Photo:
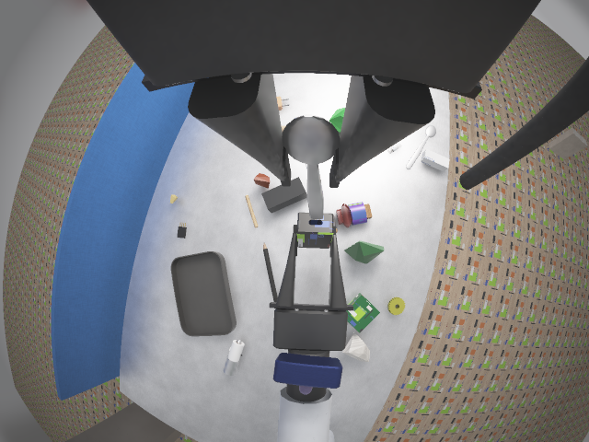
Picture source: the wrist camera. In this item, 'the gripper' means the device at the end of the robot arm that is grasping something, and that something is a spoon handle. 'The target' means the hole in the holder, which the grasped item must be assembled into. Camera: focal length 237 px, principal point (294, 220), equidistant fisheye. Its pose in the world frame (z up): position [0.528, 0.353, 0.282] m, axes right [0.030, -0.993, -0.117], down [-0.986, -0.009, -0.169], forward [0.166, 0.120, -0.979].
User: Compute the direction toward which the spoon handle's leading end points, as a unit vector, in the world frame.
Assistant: [-0.09, 0.00, -1.00]
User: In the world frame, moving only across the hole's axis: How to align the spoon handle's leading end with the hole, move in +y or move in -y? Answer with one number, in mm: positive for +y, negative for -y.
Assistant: 0
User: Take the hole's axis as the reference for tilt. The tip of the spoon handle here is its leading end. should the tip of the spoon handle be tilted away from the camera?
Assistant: no
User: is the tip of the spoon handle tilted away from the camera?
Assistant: yes
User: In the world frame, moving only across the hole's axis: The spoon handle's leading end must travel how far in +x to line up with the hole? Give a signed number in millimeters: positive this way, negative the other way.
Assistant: +4
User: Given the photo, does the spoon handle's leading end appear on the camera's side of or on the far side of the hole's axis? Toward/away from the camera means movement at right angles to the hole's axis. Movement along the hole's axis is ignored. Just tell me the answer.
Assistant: camera's side
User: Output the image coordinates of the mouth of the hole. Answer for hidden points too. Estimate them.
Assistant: (315, 222)
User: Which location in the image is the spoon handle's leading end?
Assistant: (316, 217)
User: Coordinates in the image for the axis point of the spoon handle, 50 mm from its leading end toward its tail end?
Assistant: (315, 201)
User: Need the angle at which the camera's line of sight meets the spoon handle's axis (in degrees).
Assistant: 16 degrees
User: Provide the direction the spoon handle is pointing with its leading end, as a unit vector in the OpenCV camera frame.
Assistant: [0.11, 0.26, 0.96]
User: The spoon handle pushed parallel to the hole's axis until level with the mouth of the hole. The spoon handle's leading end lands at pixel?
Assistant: (316, 226)
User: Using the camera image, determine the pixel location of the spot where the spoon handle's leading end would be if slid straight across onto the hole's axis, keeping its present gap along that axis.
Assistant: (316, 213)
